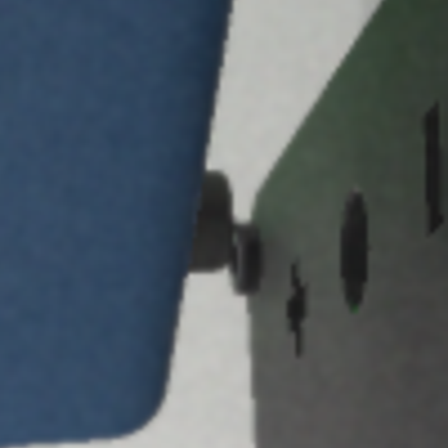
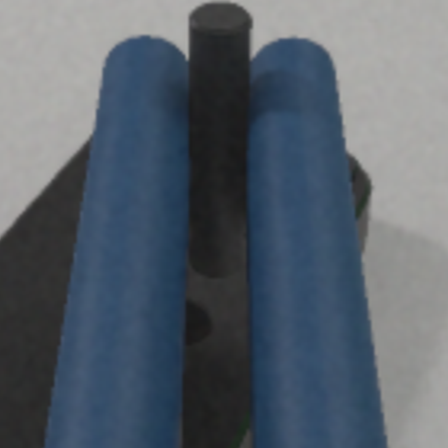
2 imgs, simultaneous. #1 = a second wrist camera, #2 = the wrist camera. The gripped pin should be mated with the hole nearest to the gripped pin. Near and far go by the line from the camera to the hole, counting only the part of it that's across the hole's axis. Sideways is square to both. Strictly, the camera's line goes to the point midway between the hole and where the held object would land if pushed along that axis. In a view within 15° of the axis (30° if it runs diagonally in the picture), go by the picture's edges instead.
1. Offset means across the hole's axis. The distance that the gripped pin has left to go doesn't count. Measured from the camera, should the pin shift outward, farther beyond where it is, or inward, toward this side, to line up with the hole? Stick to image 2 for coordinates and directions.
Inward

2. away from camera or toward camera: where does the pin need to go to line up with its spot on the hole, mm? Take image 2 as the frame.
toward camera, 1 mm

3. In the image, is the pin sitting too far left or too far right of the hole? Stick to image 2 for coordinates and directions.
Right

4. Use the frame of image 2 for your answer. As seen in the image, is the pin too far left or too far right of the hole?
Too far right
